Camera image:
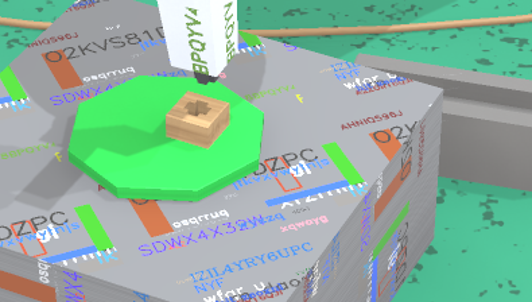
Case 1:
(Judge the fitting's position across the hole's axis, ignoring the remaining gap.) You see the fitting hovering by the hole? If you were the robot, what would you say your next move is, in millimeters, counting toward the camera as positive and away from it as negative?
-2 mm
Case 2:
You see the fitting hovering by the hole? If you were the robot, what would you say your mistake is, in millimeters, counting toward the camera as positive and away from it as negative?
+2 mm
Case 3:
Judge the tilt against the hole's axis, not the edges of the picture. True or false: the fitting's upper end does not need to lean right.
false
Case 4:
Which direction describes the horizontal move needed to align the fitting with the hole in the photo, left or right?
Left
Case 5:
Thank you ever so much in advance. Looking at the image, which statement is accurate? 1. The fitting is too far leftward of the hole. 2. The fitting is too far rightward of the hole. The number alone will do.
2
